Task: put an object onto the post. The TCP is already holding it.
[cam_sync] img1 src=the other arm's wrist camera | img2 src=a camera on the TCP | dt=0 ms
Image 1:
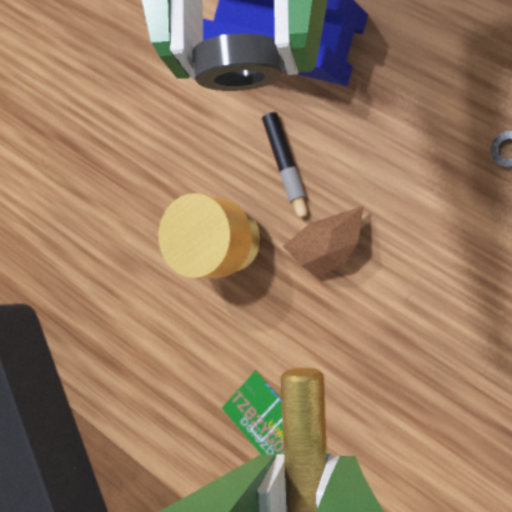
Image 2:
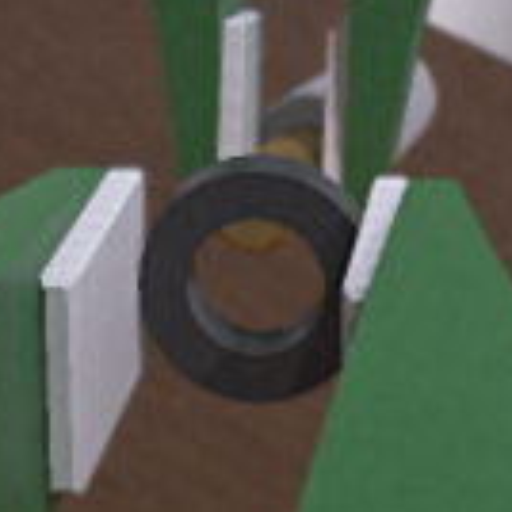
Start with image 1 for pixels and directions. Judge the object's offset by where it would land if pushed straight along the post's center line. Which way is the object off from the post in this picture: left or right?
left
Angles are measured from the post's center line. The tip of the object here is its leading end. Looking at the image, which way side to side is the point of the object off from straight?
Right
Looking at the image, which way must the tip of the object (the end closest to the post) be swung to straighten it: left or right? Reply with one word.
left
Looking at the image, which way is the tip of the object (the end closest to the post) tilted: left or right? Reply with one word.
right
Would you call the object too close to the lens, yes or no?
Yes
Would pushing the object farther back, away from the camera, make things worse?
No
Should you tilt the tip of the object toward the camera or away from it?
away
